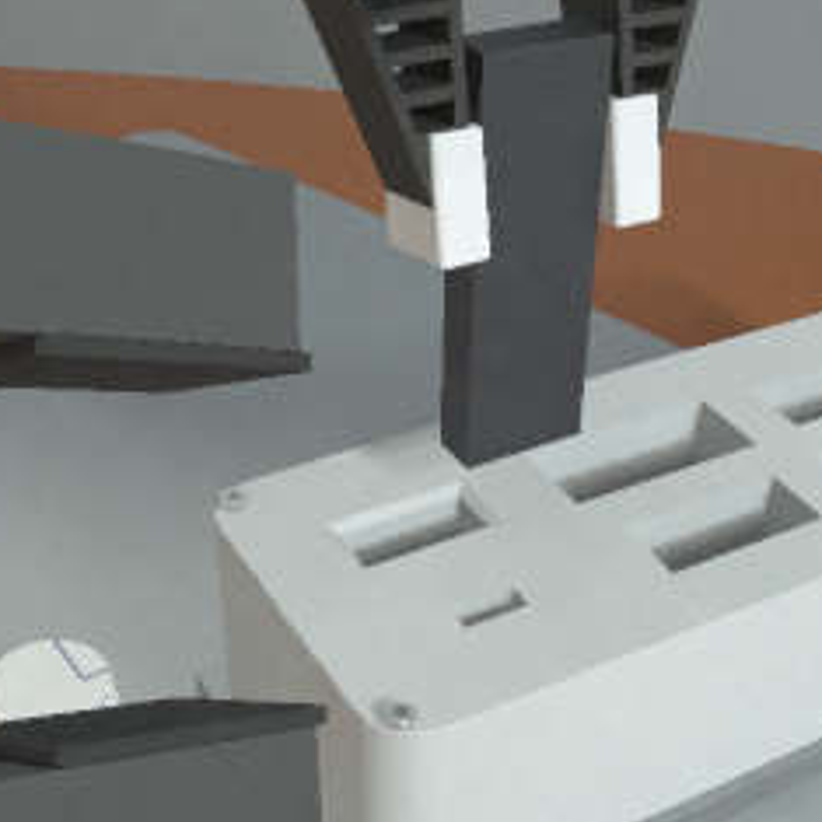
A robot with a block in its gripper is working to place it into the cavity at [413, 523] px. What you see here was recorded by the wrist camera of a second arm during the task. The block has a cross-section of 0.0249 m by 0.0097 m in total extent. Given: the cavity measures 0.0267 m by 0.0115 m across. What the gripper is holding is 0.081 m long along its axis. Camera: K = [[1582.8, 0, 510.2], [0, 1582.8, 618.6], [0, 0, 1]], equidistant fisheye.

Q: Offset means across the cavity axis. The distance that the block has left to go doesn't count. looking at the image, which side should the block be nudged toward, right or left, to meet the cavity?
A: left
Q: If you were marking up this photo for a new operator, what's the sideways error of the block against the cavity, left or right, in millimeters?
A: Right, 17.8 mm
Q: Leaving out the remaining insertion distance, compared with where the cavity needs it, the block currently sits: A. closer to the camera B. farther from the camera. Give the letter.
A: B
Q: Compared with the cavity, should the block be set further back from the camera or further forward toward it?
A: Further forward
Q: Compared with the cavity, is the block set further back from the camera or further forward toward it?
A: Further back
